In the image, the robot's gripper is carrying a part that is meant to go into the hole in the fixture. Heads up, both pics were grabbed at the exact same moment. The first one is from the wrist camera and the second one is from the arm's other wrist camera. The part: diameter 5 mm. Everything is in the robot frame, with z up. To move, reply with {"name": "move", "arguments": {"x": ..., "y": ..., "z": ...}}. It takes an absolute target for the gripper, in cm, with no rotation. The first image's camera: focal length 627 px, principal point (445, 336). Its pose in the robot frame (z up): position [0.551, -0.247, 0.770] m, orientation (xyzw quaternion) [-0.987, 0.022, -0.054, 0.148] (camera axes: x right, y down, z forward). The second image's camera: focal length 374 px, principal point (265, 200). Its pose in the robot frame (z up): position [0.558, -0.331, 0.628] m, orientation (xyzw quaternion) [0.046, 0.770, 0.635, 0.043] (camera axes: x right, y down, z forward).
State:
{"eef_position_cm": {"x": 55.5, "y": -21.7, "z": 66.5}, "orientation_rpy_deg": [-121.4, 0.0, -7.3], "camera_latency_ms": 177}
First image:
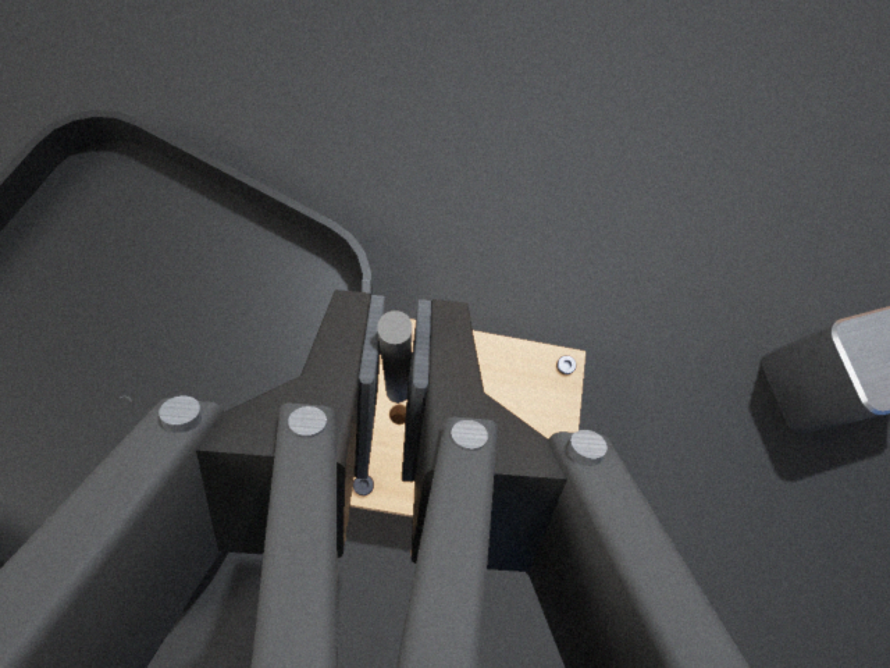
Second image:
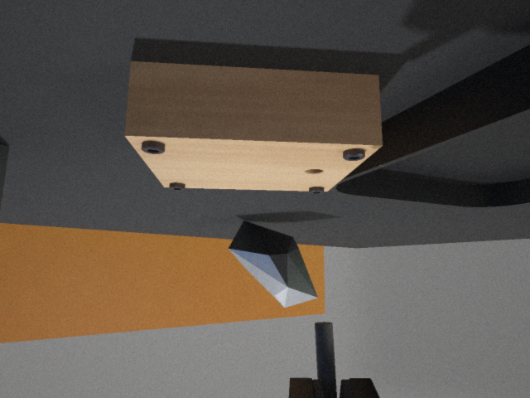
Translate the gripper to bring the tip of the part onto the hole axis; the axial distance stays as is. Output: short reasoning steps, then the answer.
Now at {"x": 55.5, "y": -21.7, "z": 66.5}
Move by {"x": 0.2, "y": 0.3, "z": 0.0}
x: 55.5 + 0.2 = 55.7
y: -21.7 + 0.3 = -21.4
z: 66.5 + 0.0 = 66.5
=> {"name": "move", "arguments": {"x": 55.7, "y": -21.4, "z": 66.5}}

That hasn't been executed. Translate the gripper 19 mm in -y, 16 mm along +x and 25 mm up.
{"name": "move", "arguments": {"x": 57.1, "y": -23.6, "z": 69.0}}
